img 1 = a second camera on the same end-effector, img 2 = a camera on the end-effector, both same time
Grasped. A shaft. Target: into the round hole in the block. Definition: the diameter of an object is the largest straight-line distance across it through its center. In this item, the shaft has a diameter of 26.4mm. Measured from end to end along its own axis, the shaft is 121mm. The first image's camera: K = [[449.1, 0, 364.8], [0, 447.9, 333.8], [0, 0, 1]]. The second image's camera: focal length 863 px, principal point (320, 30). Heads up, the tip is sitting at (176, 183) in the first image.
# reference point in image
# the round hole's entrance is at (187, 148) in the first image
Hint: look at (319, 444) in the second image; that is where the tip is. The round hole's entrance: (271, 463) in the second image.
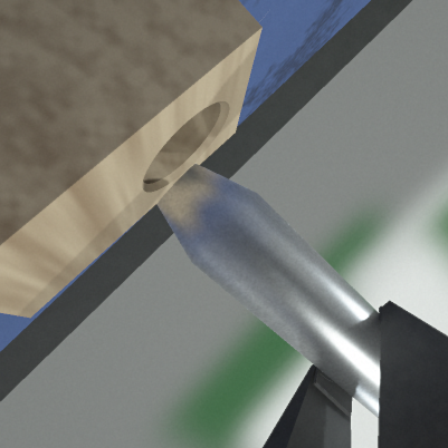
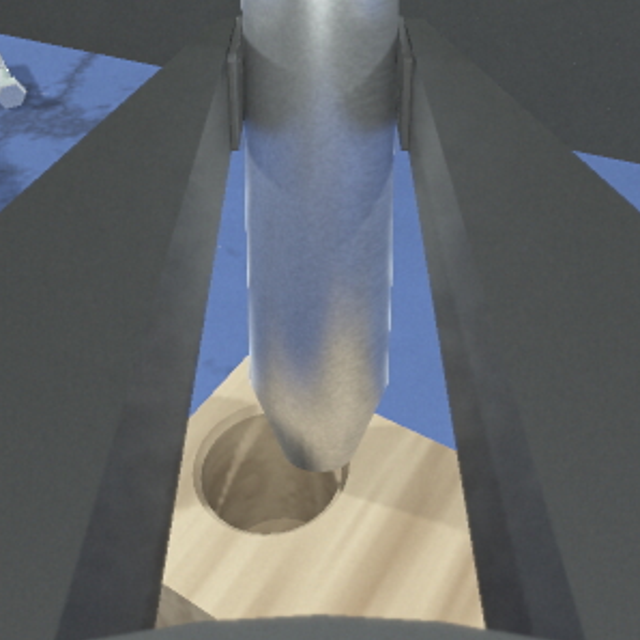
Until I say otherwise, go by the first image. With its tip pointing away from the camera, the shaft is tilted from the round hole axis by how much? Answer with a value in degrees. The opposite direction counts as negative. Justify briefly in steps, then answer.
If it were straight, the shaft would be seen about 78° from end-on
It's seen about 87° from end-on
Its back end leans 87 - 78 = 9° farther from the camera, so its tip points closer to the camera
=> -9
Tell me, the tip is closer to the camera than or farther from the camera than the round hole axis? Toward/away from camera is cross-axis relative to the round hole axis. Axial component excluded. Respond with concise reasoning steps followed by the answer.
The first image: tip at (176, 183), round hole at (187, 148)
The second image: tip at (319, 444), round hole at (271, 463)
Let g be the gap along the axis, d the offset away from the first image's camera, and s the offset downward in the first image
s ≈ 8.5 mm
In the first image it looks 3.8 mm out along the axis: 0.97 g + 0.24 d - 0.01 s = 3.8
In the second image it looks 2.2 mm out along the axis: 0.65 g + 0.7 d - 0.3 s = 2.2
Solving: g = 3.0 mm, d = 4.0 mm
=> Farther
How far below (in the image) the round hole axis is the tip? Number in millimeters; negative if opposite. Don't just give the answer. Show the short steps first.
Tip at (176, 183), round hole at (187, 148)
Gap along the axis ≈ 2.9 mm
Pushed straight in, it lands at (167, 175)
Its miss has a component of 33.2 px down in the image
Scale that way ≈ 3.91 px/mm
Offset = 33.2 / 3.91 = 8.5 mm
=> 8.5
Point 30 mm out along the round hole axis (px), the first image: (276, 235)
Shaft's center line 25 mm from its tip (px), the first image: (249, 250)
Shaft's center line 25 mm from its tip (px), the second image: (319, 328)
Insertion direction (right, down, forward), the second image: [0.04, 0.92, 0.39]
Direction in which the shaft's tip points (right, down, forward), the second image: [0.00, 0.97, 0.24]
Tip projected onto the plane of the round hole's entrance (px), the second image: (319, 455)
